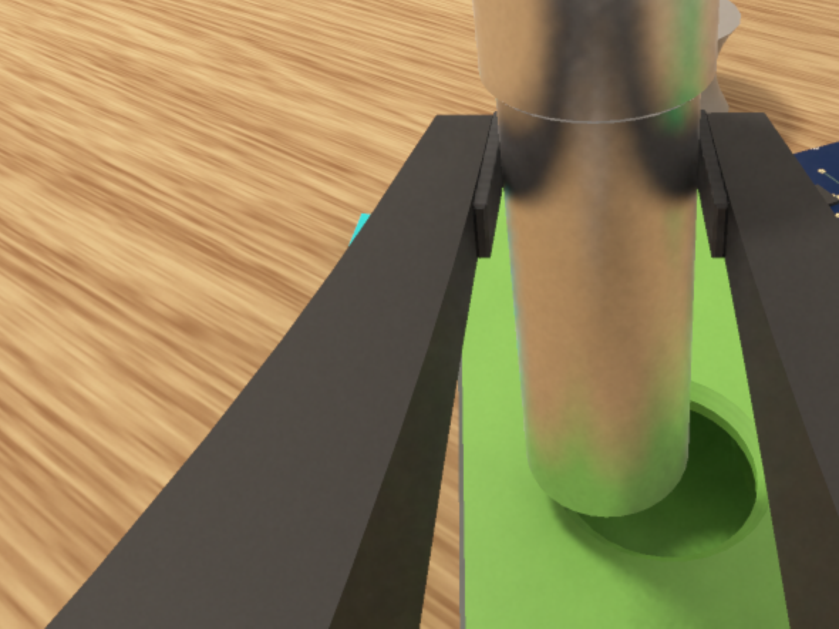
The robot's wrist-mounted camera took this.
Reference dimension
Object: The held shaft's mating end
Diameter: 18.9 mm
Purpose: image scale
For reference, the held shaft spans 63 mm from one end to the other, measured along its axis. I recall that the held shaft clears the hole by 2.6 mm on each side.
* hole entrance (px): (659, 456)
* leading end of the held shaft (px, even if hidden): (607, 455)
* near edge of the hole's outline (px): (655, 545)
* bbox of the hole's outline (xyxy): [560, 383, 759, 546]
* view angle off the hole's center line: 42°
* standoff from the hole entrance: 3 mm
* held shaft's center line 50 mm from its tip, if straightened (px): (628, 71)
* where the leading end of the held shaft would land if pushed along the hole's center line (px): (606, 474)

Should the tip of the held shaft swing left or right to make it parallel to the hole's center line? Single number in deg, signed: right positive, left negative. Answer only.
-3

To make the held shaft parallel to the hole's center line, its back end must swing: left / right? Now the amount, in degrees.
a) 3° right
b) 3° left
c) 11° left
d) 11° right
a

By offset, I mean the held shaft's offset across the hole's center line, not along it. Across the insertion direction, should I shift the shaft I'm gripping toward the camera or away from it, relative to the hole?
I should shift it away from the camera.

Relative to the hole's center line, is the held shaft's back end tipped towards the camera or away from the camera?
towards

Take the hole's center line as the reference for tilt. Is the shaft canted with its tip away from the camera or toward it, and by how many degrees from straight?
Tip away from the camera, 2°
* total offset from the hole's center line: 7 mm
